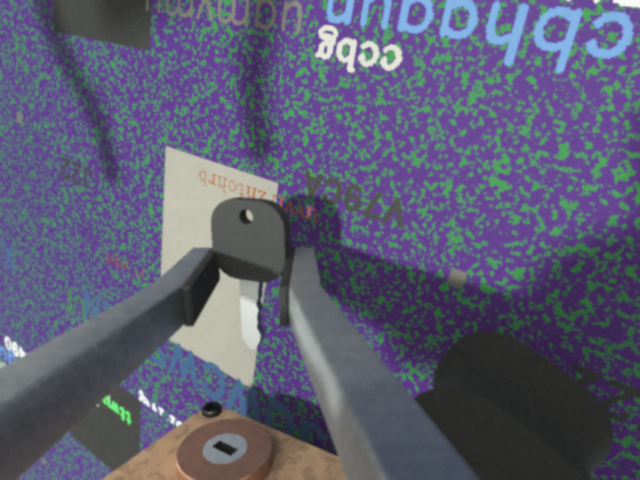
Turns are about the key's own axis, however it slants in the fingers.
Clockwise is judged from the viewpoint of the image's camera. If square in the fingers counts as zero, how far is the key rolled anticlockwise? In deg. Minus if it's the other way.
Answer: -22
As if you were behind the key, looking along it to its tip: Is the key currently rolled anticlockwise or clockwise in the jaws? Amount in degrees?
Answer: Clockwise, 22°
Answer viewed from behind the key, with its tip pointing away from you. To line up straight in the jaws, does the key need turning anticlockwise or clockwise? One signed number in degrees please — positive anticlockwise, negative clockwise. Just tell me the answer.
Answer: 22
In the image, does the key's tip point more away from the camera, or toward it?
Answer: Away
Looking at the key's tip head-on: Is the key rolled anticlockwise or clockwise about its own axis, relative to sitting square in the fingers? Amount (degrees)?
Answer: Anticlockwise, 22°
